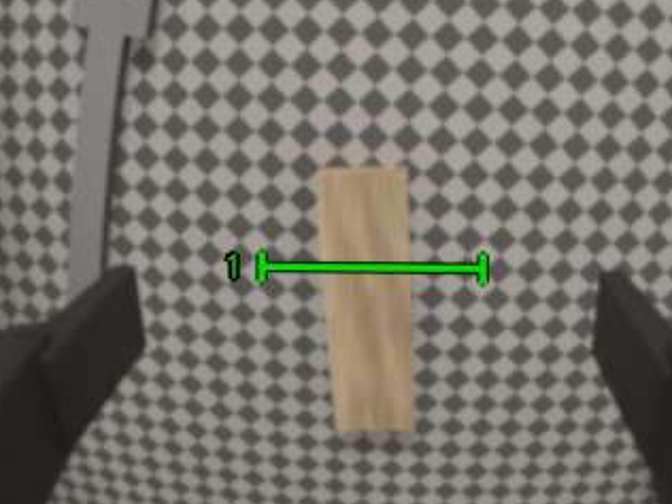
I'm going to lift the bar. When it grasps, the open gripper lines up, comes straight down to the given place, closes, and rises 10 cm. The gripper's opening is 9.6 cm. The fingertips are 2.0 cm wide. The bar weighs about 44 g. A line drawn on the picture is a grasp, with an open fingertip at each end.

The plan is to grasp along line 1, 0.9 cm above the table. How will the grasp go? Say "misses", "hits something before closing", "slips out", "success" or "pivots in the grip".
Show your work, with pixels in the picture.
Open fingertips: [261, 266] and [483, 268]
Way in: clear.
The fingers overlap it by 0.7 cm from their tips.
Width at the pads: 3.6 cm
Once gripped, the pads press on it head-on.
Weight: about 44 g
Center of mass: [369, 307], 1.9 cm horizontally from the middle of where it's gripped
The pads can hold that.
Answer: success
